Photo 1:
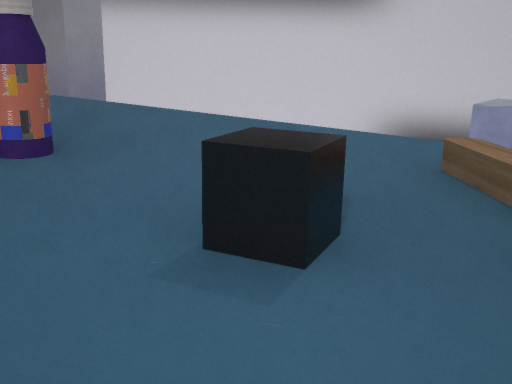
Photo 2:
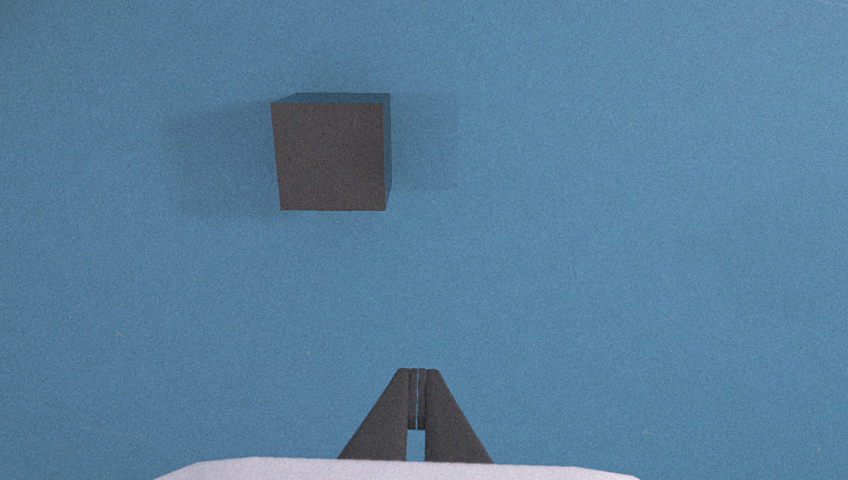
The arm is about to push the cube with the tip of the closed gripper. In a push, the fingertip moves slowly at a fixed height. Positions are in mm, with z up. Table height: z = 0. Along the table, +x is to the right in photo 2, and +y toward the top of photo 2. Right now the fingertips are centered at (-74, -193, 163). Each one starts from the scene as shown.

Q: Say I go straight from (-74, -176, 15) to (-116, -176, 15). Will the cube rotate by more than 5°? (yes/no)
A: yes

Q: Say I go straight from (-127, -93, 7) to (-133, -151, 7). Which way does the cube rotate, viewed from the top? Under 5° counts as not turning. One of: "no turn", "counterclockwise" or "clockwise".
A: counterclockwise

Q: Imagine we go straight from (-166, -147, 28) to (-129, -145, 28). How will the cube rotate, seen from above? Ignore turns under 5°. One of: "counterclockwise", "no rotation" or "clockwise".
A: clockwise
